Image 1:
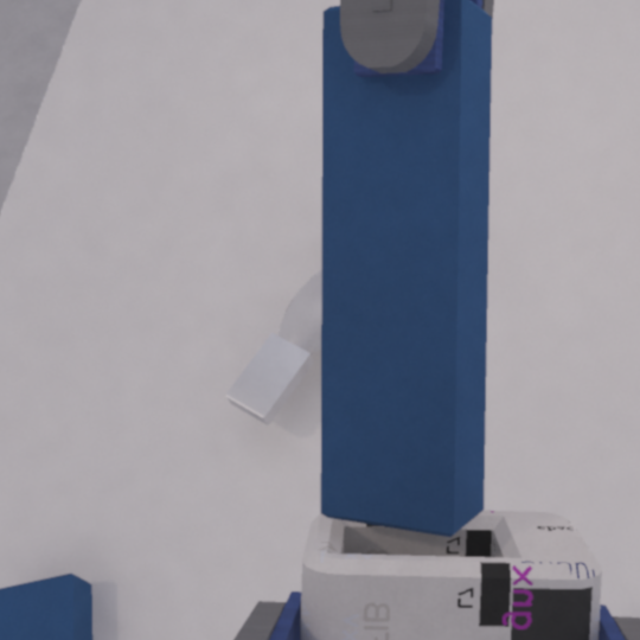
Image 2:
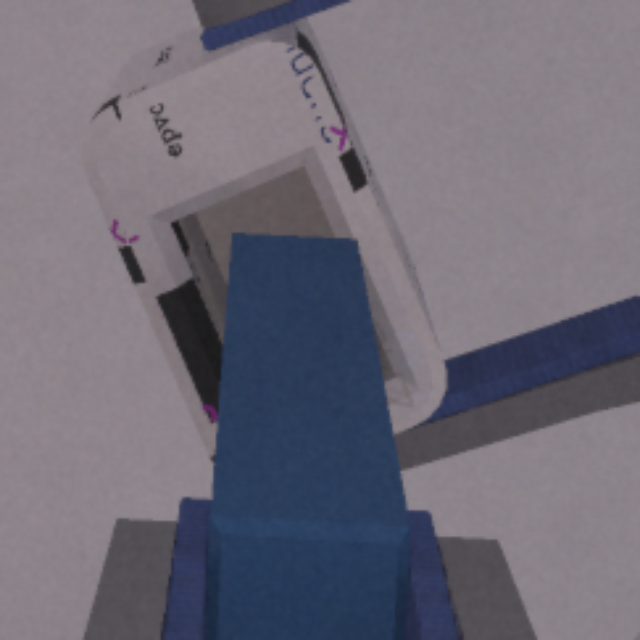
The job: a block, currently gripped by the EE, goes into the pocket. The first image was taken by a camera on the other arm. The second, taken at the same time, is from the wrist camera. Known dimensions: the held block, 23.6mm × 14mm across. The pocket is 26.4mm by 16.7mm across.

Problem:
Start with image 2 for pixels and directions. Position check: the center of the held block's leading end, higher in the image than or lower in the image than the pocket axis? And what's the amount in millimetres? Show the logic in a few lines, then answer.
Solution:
Tip at [289, 338], pocket at [283, 304]
Gap along the axis ≈ 2.6 mm
Pushed straight in, it lands at [289, 332]
Its miss has a component of 27.7 px down in the image
Scale that way ≈ 8.78 px/mm
Offset = 27.7 / 8.78 = 3.2 mm
Final answer: 3.2 mm lower
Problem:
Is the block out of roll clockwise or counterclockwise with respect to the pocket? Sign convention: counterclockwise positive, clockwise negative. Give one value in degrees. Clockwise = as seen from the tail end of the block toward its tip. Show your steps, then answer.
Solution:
Across its tip, its midline runs from [235, 335] to [344, 341]
Matched to the pocket, that would run from [239, 359] to [339, 317]
So it's rolled about 26° clockwise
Final answer: -26
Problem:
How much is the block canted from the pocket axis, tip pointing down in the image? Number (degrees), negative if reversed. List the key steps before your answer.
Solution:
Tip at [289, 338]
50 mm back along its center line: [296, 509]
If it were straight, that would be at [295, 495]
The difference has a component of 14.8 px down in the image
At about 11.48 px/mm, that's 14.8 / 11.48 = 1.3 mm
Its tail end leans asin(1.3 / 50) = 1° that way, so its tip points up in the image
Final answer: -1
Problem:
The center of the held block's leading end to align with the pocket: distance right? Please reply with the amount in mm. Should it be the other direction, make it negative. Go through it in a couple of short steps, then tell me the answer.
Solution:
Tip at [289, 338], pocket at [283, 304]
Gap along the axis ≈ 2.6 mm
Pushed straight in, it lands at [289, 332]
Its miss has a component of 6.3 px right
Scale that way ≈ 8.83 px/mm
Offset = 6.3 / 8.83 = 0.7 mm
Final answer: -0.7
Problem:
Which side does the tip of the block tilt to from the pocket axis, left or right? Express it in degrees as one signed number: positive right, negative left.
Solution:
0
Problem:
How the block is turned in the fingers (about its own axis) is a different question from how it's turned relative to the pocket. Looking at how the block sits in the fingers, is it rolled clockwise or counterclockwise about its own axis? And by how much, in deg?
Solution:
0°
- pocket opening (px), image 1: [421, 533]
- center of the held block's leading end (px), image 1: [403, 516]
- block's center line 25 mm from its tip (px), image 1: [404, 368]
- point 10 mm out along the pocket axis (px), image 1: [423, 474]
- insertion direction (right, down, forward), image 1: [-0.04, 1.00, 0.08]
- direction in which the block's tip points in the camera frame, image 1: [-0.01, 1.00, 0.07]
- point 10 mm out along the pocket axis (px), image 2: [283, 327]
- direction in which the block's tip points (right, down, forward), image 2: [0.03, -0.06, 1.00]
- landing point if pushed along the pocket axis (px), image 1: [402, 531]
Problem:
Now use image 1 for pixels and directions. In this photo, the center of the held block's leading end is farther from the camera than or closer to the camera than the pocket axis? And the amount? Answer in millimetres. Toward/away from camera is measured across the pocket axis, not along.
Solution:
0.4 mm farther
